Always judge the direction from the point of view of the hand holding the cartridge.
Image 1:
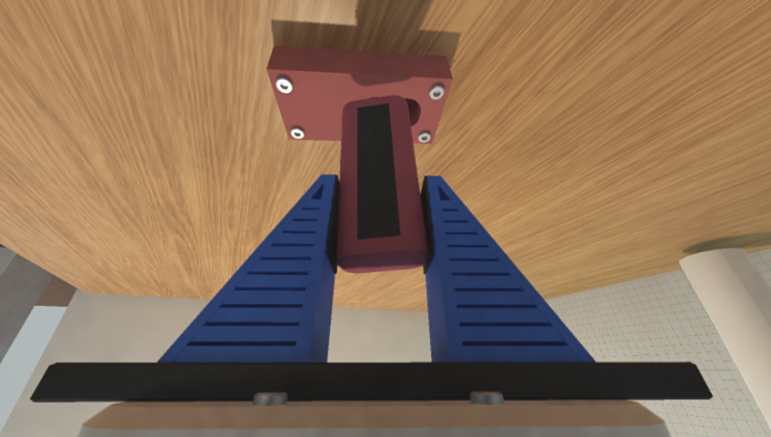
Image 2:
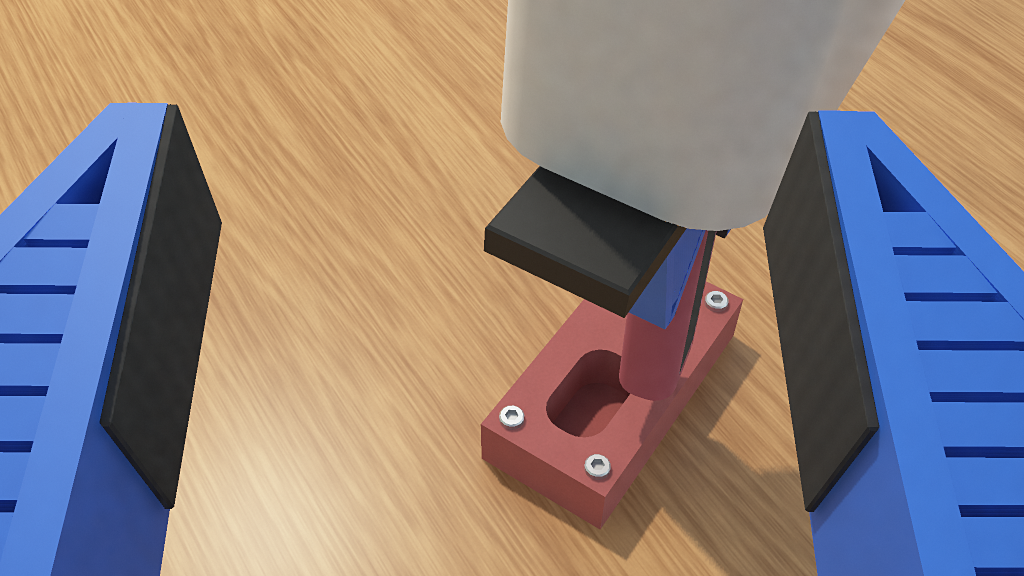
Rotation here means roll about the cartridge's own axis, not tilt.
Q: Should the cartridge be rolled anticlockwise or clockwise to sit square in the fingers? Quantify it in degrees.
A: clockwise, 7.9°
